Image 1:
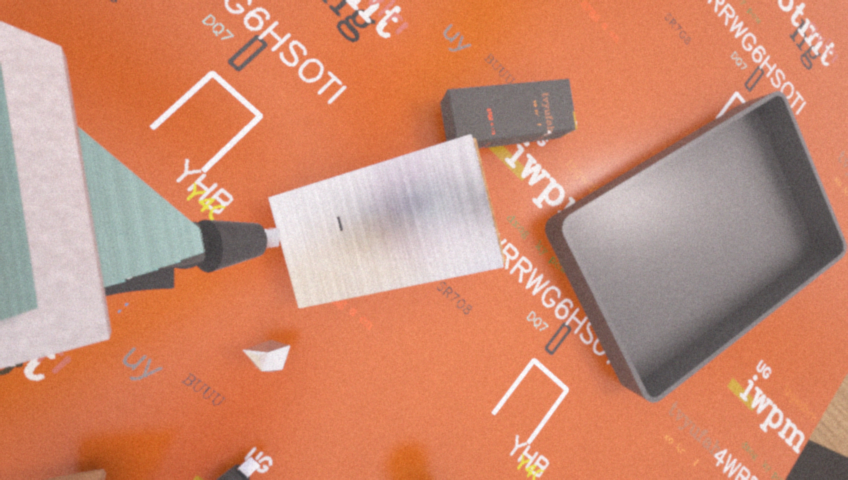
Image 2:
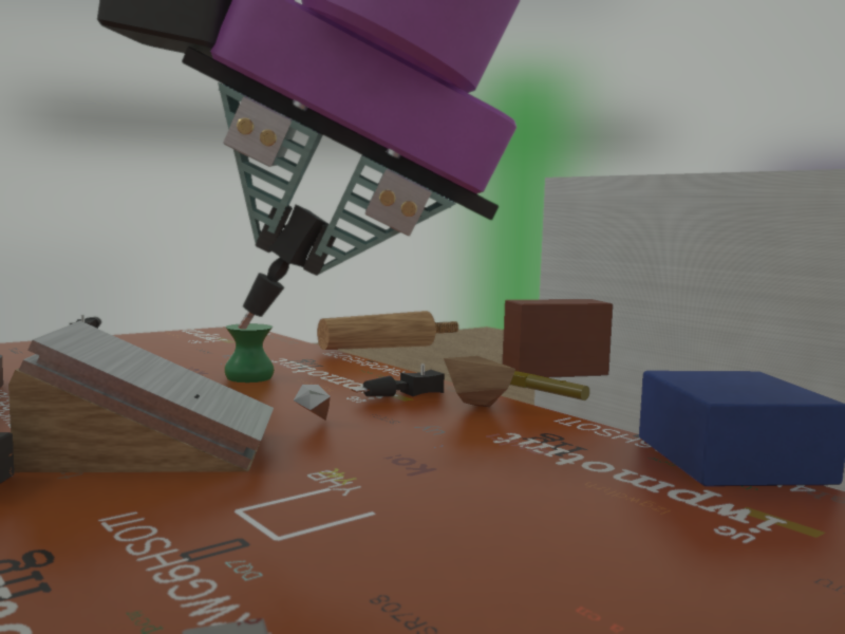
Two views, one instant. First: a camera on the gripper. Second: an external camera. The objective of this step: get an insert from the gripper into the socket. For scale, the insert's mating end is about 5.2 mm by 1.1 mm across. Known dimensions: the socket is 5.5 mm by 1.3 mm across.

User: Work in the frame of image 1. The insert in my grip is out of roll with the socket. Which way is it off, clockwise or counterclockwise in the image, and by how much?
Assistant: Clockwise, by 22°.

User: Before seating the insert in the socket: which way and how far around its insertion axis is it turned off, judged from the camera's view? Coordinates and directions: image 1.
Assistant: clockwise 22°

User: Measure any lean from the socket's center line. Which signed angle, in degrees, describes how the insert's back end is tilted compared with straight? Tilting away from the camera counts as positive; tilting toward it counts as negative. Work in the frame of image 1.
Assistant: +7°

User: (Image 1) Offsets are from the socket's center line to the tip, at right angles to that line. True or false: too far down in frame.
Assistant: True

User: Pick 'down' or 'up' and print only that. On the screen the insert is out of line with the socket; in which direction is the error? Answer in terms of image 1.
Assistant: down

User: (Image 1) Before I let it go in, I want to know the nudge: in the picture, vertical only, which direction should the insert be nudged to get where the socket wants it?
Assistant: Up

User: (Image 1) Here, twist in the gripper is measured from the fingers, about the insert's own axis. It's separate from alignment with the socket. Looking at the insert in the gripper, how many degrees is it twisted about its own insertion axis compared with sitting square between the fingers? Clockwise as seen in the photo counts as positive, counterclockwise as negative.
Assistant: 22°

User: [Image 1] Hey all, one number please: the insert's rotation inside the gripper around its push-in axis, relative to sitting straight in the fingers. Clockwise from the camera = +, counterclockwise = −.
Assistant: 22°

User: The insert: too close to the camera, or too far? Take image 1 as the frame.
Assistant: Too far

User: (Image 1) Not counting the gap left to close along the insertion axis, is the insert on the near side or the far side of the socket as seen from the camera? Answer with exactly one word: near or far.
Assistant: far
